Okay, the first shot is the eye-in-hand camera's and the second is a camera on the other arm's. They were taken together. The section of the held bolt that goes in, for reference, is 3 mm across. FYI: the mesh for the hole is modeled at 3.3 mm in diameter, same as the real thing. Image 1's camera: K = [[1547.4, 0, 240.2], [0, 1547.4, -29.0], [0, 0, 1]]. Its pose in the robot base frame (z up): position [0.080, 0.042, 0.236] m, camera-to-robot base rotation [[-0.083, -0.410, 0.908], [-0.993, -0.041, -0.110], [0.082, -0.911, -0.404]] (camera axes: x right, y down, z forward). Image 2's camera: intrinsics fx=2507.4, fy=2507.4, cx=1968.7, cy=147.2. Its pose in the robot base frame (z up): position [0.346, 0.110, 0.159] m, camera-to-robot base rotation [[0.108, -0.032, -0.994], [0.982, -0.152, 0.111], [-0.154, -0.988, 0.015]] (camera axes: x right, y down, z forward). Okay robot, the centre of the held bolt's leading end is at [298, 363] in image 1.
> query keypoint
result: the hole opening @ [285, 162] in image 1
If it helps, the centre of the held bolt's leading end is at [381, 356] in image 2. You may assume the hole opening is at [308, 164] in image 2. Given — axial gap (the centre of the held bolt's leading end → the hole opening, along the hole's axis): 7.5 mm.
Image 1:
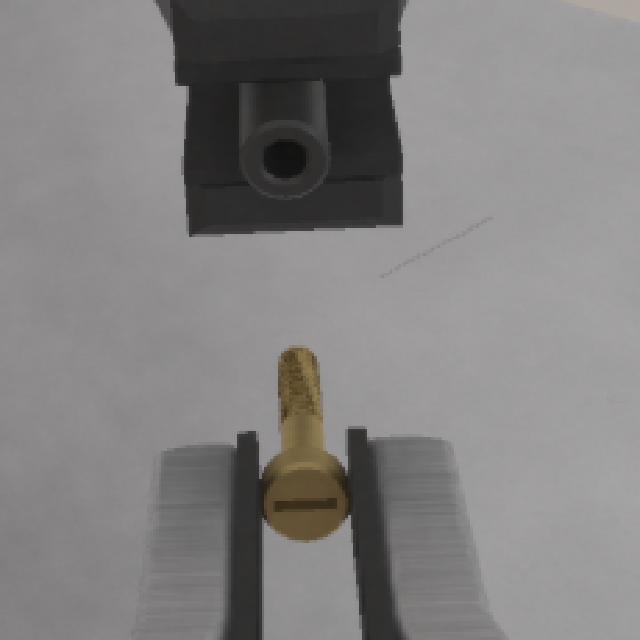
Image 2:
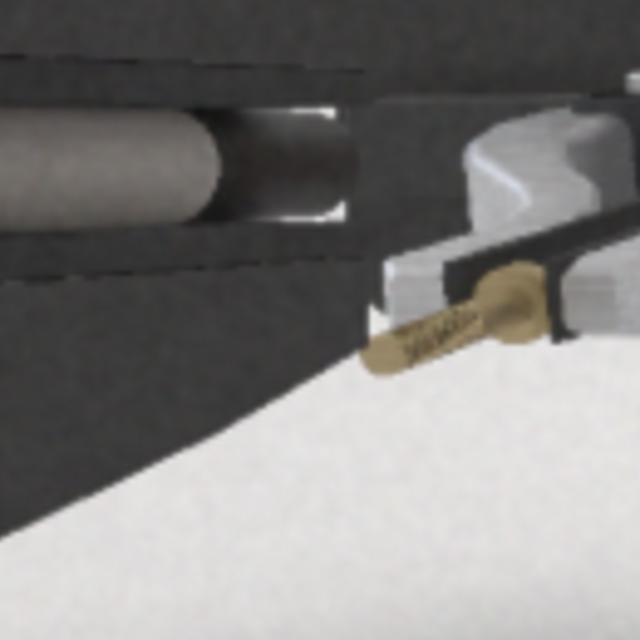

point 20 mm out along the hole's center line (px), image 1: [292, 320]
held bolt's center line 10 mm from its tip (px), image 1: [302, 436]
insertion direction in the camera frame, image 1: [0.01, -0.38, 0.92]
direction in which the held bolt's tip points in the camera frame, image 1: [0.01, -0.25, 0.97]
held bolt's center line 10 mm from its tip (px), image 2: [467, 323]
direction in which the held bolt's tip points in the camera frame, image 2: [0.03, 0.14, -0.99]
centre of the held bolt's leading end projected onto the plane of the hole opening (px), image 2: [308, 366]
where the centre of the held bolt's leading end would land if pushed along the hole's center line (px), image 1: [295, 303]
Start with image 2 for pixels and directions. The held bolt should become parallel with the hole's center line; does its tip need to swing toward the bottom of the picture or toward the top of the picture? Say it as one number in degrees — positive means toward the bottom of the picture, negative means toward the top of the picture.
-8
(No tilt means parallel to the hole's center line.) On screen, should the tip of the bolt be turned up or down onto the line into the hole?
up
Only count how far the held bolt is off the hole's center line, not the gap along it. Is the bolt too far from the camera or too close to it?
Too far from the camera, by 1.0 mm.
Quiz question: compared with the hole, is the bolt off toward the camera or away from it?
Away from it
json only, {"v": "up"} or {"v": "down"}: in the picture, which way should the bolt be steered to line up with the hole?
{"v": "up"}
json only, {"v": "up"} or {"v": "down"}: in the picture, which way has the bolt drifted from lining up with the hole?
{"v": "down"}
